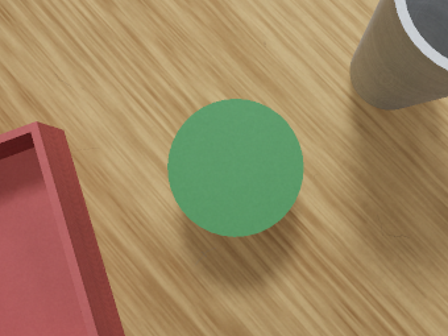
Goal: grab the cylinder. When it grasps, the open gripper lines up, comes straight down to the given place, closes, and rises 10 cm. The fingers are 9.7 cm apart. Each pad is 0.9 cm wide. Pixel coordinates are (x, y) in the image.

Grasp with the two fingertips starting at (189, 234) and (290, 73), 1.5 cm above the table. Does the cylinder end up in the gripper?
Yes.
